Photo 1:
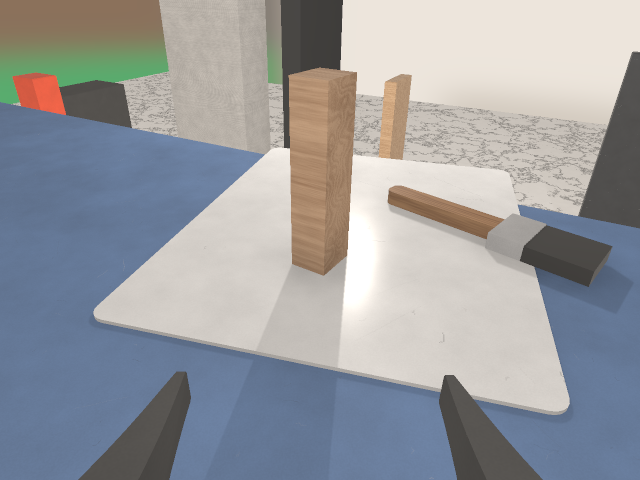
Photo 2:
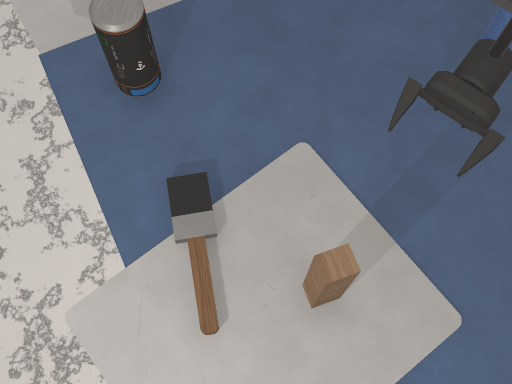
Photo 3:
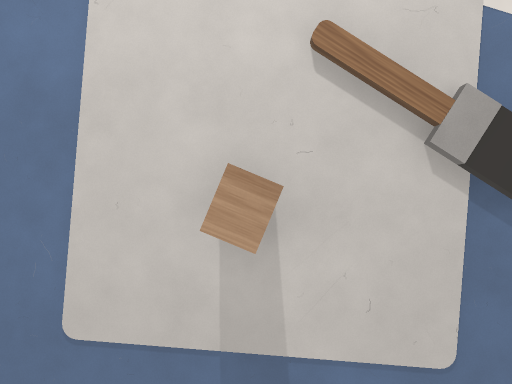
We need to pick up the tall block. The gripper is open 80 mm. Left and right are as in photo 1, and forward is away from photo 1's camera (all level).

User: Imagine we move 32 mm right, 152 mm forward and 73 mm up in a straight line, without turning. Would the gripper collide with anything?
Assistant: No
